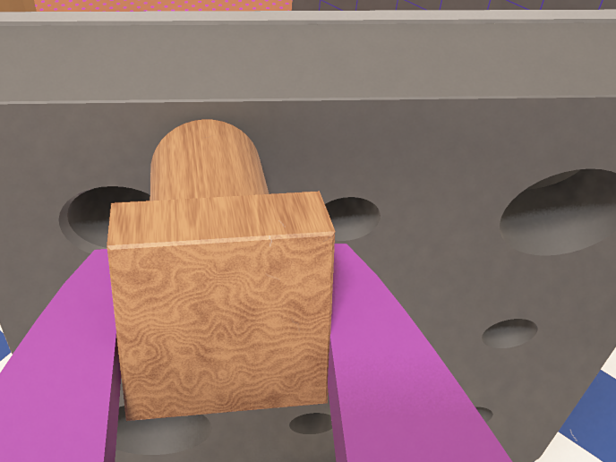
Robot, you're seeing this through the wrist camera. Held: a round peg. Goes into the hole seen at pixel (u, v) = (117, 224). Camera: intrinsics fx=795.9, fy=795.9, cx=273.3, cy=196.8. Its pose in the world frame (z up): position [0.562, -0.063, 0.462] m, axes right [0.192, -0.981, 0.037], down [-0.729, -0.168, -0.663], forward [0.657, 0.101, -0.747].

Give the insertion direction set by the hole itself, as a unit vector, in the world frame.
[0.97, 0.25, 0.00]

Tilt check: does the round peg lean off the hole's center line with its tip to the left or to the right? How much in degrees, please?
Left, 1°

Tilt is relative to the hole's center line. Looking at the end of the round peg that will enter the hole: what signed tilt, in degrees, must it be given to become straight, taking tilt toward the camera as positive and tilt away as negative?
21°

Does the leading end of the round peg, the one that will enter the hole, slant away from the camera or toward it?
away

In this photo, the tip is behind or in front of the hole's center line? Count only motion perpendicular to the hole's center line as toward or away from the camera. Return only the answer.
In front

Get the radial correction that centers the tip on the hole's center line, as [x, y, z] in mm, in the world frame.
[-6.0, 23.5, -26.0]

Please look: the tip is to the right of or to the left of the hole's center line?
Right

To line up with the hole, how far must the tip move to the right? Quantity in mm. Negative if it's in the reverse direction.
-21.5

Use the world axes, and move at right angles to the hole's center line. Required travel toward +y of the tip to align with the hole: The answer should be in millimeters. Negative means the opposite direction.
23.5
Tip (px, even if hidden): (205, 167)
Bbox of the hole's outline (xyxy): [66, 191, 167, 254]
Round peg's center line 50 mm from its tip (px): (219, 281)
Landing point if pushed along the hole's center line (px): (205, 154)
